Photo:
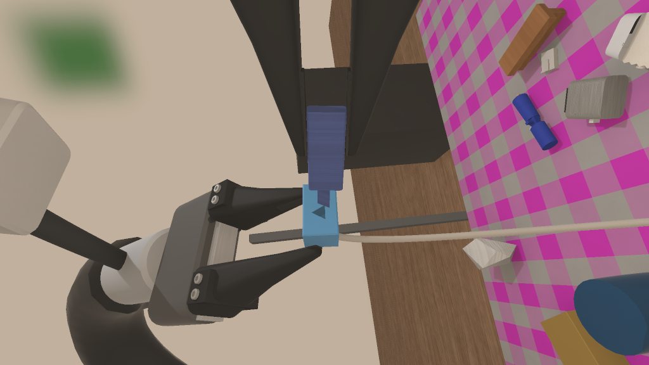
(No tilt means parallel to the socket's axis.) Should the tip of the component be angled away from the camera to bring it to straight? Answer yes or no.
yes

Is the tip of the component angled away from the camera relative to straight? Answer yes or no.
no

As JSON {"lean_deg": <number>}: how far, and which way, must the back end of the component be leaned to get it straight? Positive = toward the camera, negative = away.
{"lean_deg": 23}

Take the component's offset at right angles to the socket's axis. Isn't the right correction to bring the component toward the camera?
No

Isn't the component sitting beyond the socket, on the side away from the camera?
No

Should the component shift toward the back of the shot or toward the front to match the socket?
Toward the back

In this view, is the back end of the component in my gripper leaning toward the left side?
No

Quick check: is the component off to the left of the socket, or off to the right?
It's off to the right.

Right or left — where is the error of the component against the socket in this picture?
Right

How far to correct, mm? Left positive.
2.4 mm
